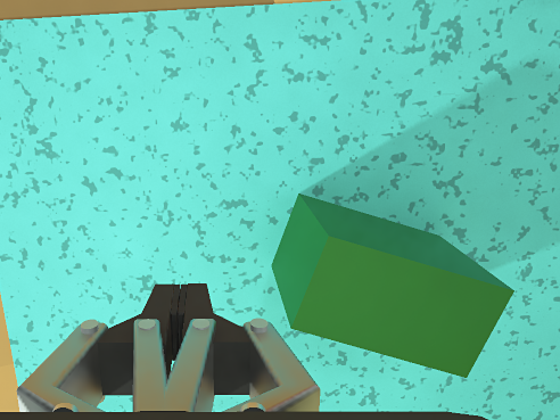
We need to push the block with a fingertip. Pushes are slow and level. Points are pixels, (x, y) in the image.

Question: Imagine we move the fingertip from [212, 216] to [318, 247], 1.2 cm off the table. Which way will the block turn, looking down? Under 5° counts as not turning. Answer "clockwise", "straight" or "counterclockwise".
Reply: straight
